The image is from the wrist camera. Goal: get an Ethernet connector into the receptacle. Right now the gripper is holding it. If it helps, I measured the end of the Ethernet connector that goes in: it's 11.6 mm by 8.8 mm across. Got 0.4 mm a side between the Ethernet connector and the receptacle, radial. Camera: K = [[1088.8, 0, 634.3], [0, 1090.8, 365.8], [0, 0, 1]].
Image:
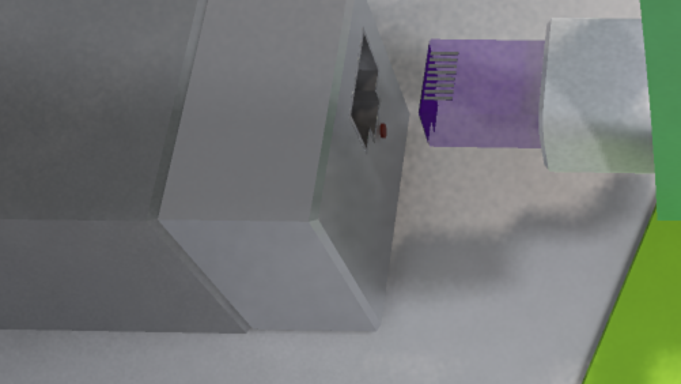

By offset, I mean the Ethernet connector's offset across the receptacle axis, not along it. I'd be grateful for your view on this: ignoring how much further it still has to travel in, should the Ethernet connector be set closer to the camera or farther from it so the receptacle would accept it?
farther
